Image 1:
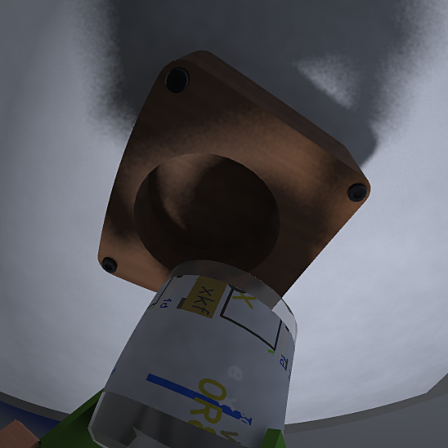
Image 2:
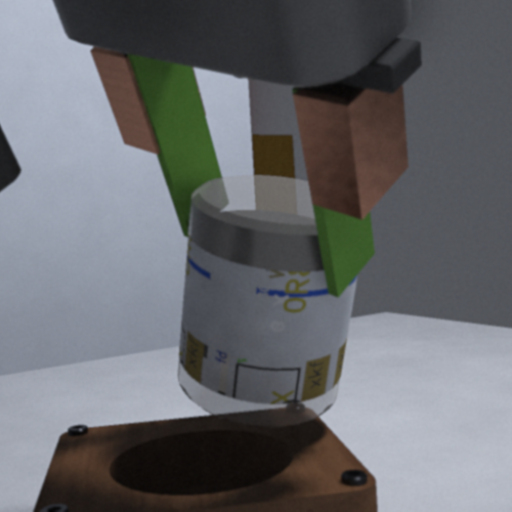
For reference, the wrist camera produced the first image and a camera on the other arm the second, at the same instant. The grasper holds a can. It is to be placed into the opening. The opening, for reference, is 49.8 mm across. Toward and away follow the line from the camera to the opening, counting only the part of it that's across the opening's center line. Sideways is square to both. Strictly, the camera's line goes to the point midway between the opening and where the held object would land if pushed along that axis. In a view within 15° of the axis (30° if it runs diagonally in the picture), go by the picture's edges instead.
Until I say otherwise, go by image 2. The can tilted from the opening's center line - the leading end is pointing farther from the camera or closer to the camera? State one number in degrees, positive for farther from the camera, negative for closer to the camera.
19
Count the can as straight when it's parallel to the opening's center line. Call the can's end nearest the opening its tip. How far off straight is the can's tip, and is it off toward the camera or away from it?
19°, away from the camera
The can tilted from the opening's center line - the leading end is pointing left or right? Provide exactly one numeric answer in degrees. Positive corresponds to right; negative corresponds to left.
-8
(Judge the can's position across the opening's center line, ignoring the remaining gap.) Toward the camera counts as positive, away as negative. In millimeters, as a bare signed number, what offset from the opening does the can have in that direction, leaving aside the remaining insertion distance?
-19.6
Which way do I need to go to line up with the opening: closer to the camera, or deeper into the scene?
Closer to the camera.
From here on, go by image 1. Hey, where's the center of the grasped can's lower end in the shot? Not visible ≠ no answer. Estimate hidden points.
(230, 312)
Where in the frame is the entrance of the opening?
(205, 226)
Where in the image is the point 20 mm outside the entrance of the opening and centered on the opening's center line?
(199, 273)
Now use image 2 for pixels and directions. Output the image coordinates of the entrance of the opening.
(202, 458)
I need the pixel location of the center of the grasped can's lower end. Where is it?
(257, 383)
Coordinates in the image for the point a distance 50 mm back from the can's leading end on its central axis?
(276, 226)
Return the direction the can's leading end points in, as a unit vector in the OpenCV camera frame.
[-0.10, 0.94, 0.31]
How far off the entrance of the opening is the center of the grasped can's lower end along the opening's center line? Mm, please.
14.6 mm
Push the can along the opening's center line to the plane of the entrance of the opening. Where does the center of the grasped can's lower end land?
(260, 432)
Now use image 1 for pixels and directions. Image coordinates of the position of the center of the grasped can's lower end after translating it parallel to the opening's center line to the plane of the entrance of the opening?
(229, 280)
